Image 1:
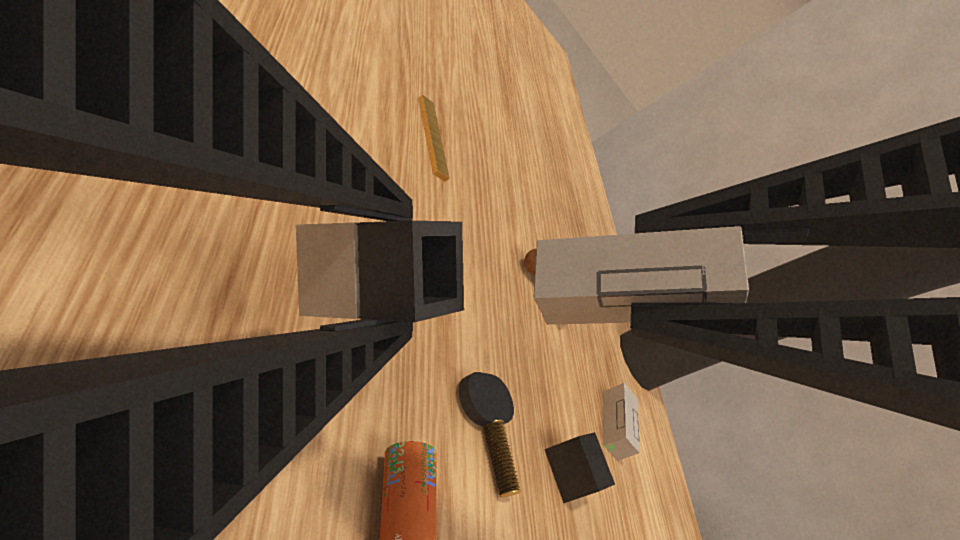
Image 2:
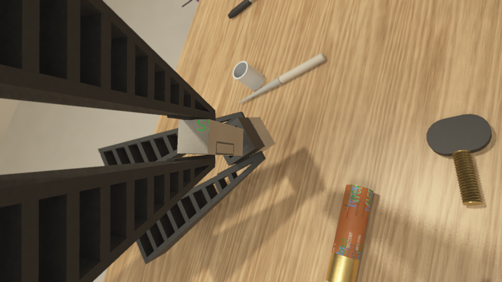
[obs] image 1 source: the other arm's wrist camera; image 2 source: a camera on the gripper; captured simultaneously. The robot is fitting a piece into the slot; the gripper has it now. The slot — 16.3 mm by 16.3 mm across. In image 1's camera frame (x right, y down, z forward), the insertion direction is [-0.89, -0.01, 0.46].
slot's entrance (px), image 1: [440, 268]
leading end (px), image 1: [541, 283]
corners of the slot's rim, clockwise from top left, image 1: [421, 236], [455, 235], [457, 297], [423, 304]
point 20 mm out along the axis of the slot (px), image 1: [513, 269]
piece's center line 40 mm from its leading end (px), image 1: [714, 275]
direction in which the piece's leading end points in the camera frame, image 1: [-0.95, 0.05, 0.29]
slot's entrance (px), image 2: [233, 142]
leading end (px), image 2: [230, 142]
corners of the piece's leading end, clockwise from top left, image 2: [218, 129], [243, 129], [242, 155], [217, 155]
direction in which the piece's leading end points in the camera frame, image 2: [0.31, 0.06, 0.95]
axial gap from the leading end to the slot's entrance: 22.8 mm
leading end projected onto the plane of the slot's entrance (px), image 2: [247, 139]
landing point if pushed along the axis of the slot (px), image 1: [460, 281]
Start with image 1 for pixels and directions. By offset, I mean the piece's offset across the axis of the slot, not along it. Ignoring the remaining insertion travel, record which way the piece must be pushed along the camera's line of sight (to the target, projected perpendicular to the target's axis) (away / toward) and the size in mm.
Toward, 10.6 mm
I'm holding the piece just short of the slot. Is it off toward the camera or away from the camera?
It's off away from the camera.
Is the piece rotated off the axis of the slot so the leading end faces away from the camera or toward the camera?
toward
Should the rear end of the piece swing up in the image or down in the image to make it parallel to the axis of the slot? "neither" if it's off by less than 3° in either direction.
down
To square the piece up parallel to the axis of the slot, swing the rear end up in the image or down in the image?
down
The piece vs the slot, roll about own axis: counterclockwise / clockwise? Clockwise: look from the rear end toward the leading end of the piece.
clockwise
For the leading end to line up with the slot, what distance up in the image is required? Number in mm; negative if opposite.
3.3
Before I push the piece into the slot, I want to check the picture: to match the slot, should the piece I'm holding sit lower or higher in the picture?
higher
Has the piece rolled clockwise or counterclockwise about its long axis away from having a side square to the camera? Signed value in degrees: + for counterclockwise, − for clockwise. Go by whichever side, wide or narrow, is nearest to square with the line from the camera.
-27
